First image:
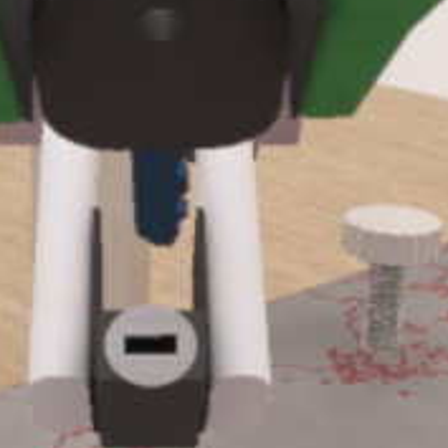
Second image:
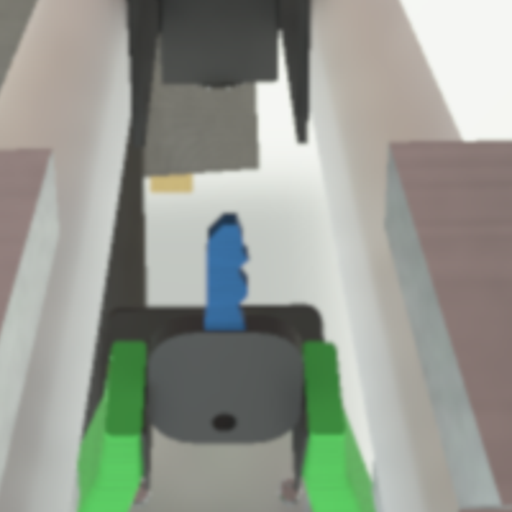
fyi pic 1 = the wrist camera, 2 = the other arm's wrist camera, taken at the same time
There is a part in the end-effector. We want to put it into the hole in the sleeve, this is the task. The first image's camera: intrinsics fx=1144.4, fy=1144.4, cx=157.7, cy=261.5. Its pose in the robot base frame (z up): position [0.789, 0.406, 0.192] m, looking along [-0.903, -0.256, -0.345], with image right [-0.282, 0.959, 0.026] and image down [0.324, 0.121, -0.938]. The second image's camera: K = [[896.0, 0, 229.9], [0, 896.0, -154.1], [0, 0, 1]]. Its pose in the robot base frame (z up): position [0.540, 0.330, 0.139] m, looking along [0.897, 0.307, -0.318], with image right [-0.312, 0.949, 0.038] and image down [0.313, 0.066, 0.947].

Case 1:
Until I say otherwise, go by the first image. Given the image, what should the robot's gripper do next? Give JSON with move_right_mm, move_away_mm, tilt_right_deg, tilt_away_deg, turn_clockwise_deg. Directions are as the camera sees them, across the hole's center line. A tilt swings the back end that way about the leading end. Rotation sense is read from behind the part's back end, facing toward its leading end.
{"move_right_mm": -1.1, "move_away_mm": -0.8, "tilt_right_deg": 2, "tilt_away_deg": 2, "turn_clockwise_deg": 0}
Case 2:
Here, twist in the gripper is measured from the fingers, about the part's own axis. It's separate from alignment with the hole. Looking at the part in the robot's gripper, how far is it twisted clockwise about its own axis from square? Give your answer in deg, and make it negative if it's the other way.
0.0
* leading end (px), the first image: (163, 238)
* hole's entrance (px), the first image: (150, 344)
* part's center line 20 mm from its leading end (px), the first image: (161, 136)
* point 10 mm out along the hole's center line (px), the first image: (151, 307)
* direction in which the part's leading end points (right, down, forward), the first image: [0.01, 0.50, 0.87]
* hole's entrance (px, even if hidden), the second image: (219, 60)
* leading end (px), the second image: (230, 218)
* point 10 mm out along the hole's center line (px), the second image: (220, 124)
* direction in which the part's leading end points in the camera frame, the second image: [0.02, -0.93, -0.36]
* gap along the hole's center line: 25.1 mm
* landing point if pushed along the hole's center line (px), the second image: (228, 63)
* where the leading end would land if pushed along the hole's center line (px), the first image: (159, 339)
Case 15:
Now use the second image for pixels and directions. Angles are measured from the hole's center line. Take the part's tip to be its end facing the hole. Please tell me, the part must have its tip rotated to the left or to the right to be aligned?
To the left.
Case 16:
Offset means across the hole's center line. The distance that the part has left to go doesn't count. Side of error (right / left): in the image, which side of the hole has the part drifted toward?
Right
